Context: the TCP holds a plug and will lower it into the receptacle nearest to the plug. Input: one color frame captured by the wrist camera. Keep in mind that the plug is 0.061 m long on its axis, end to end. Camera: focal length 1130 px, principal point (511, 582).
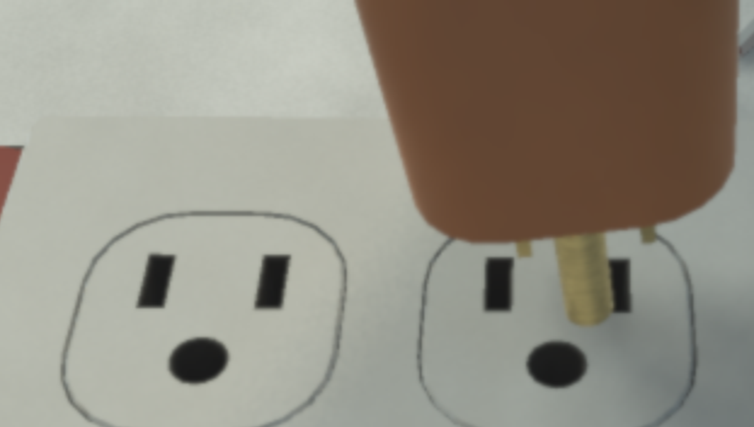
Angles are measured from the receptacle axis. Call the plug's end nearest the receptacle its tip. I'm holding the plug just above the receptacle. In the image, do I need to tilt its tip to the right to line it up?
No
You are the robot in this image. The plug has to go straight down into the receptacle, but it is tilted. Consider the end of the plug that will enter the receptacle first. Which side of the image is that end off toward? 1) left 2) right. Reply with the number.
2
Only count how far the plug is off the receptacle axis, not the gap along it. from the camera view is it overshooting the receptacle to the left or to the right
to the right
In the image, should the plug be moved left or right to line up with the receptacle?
Left
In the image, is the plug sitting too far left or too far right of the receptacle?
Right
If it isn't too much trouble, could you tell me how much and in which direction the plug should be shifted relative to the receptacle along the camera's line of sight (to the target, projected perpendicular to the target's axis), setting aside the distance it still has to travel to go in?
2.1 mm toward the camera
